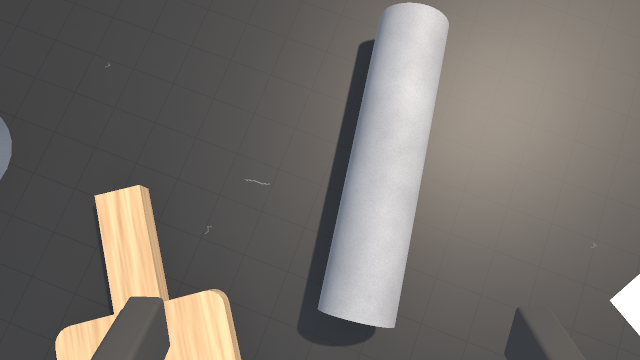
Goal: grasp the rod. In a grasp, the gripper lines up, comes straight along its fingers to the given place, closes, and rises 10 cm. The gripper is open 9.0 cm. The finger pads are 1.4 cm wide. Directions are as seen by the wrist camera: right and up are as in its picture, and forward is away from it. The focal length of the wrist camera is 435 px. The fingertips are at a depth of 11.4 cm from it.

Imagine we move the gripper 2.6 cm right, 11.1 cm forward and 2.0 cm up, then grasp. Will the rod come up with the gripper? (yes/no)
no
